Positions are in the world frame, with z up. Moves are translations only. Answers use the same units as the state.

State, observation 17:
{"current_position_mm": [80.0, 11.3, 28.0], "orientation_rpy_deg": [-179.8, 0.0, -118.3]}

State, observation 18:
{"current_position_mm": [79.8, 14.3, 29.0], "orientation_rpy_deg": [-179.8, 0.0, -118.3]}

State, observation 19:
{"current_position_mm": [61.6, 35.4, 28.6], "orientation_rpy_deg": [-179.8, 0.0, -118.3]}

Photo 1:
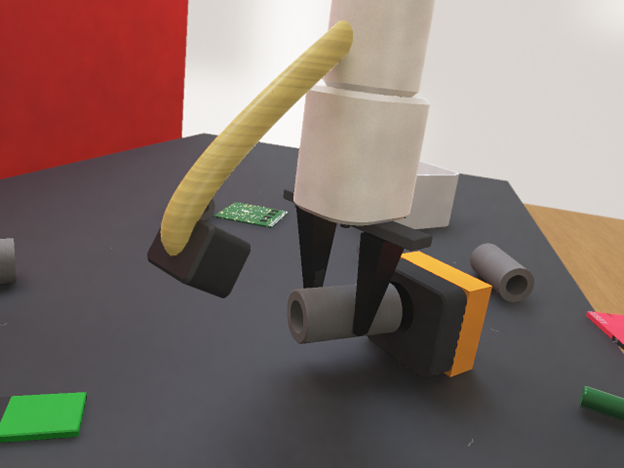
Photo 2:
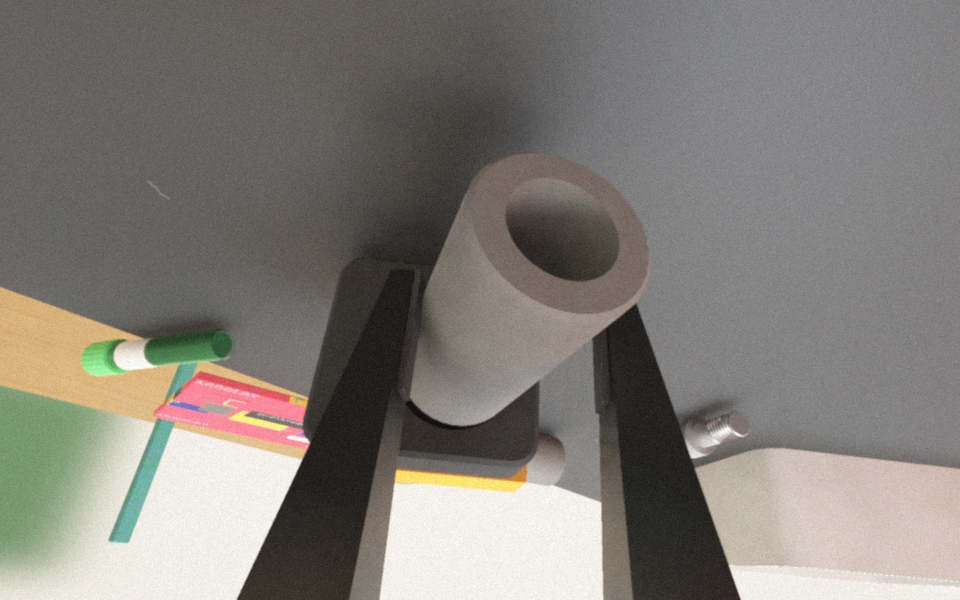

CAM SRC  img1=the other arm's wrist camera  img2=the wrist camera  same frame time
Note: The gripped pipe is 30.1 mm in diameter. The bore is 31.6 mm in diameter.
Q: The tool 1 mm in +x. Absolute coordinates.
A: [62.6, 35.4, 28.6]

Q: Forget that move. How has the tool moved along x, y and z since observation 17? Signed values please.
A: [-18.4, 24.1, 0.6]
